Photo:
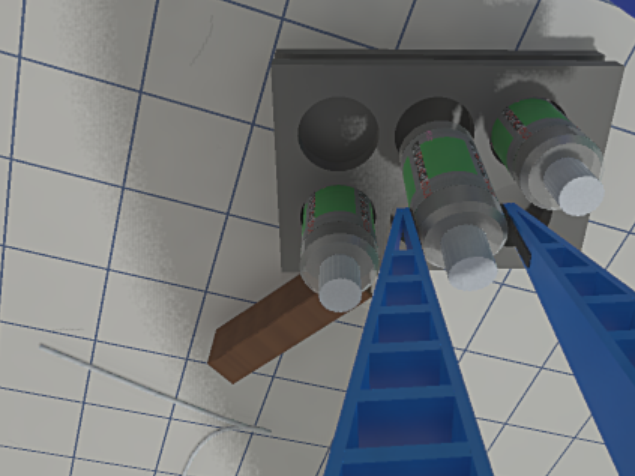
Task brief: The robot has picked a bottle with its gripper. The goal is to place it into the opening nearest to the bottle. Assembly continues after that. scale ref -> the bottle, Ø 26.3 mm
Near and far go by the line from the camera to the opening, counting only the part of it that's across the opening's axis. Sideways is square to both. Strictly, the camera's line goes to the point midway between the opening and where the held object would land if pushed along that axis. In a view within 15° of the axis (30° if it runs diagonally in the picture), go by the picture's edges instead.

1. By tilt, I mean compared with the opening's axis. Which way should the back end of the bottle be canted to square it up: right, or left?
It should be canted right.

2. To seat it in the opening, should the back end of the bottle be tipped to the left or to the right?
right

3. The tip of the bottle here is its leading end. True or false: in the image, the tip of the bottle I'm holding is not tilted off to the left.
True

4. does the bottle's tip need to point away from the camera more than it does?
yes

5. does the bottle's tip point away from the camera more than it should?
no

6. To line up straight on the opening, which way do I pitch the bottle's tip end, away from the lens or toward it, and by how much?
Away from the lens, 8°

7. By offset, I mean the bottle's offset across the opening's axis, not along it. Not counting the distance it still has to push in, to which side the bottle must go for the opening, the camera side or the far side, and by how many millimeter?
To the camera side, 3.3 mm.

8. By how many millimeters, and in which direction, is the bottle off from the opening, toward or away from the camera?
3.3 mm away from the camera

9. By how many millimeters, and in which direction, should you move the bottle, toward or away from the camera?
3.3 mm toward the camera

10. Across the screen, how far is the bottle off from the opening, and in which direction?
1.6 mm to the left

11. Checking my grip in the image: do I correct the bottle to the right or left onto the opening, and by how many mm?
Right, 1.6 mm
